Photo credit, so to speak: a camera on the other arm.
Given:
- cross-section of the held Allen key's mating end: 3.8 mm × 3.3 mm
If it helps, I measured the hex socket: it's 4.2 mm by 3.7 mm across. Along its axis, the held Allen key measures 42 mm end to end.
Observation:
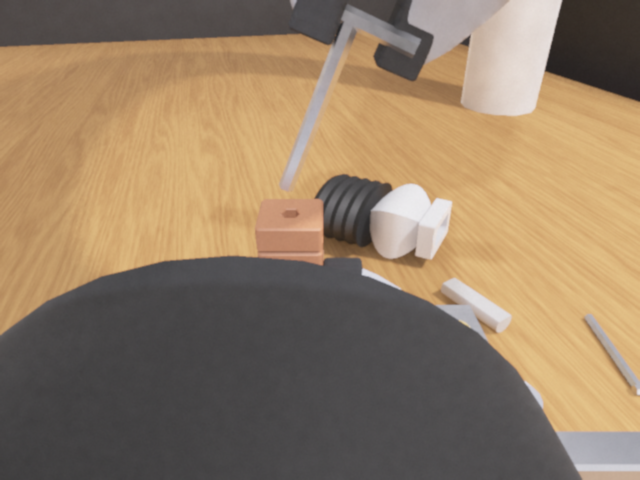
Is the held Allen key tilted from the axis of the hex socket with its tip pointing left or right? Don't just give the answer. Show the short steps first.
Tip at [285, 188]
30 mm back along its center line: [332, 68]
If it were straight, that would be at [278, 57]
The difference has a component of 53.8 px right
At about 4.83 px/mm, that's 53.8 / 4.83 = 11.1 mm
Its rear end leans asin(11.1 / 30) = 22° that way, so its tip points left
=> Left

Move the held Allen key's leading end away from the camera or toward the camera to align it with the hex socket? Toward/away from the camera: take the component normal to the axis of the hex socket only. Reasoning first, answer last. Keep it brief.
Tip at [285, 188], hex socket at [290, 213]
Gap along the axis ≈ 0.7 mm
Pushed straight in, it lands at [285, 191]
Its miss has a component of 22.1 px away from the camera
Scale that way ≈ 2.06 px/mm
Offset = 22.1 / 2.06 = 10.7 mm
=> Toward

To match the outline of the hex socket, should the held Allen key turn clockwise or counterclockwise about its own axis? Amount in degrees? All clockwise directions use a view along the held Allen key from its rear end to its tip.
Unclear from this view: probably between 0° and 28° counterclockwise. I'd look again from closer, or from another side.

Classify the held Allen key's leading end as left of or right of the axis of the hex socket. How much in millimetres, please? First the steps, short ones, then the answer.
Tip at [285, 188], hex socket at [290, 213]
Gap along the axis ≈ 0.7 mm
Pushed straight in, it lands at [285, 191]
Its miss has a component of 3.3 px left
Scale that way ≈ 4.31 px/mm
Offset = 3.3 / 4.31 = 0.8 mm
=> Left, 0.8 mm
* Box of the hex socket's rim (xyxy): [281, 208, 299, 217]
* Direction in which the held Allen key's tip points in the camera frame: [-0.37, 0.78, 0.50]
